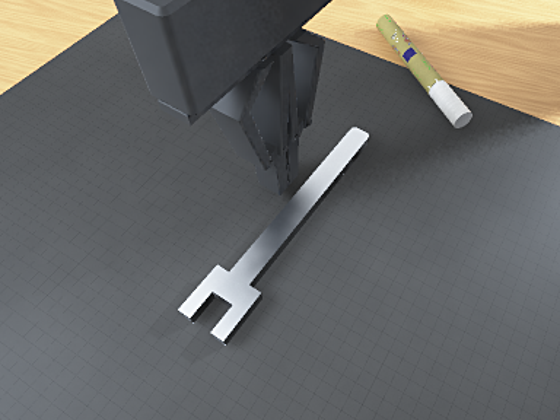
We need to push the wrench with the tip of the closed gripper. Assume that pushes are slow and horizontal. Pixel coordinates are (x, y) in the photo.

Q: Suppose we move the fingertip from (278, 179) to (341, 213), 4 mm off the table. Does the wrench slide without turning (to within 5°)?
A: No
